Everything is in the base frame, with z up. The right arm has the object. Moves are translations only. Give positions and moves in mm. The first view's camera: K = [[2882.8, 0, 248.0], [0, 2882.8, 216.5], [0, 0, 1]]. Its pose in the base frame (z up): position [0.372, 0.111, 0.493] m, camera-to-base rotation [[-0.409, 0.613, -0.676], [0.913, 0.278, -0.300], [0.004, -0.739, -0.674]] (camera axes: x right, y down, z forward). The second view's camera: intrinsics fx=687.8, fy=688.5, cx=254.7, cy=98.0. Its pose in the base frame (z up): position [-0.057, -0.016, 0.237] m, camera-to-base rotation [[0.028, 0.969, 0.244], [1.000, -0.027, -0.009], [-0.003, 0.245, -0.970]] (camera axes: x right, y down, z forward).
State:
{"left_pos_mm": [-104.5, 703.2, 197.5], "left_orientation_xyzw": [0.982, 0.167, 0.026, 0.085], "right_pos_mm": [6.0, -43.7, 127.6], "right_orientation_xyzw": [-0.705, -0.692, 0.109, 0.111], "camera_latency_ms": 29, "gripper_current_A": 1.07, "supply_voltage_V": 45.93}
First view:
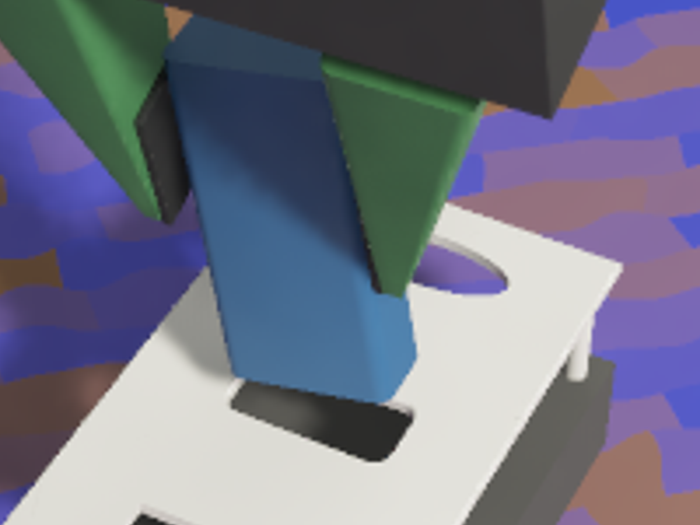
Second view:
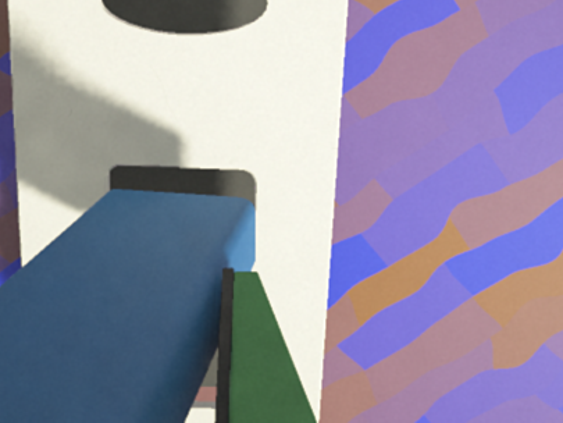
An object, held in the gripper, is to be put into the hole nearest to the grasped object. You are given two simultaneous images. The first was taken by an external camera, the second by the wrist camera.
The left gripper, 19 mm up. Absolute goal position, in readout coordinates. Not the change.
[-104.5, 703.2, 216.5]
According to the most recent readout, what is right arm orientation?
[-0.705, -0.692, 0.109, 0.111]
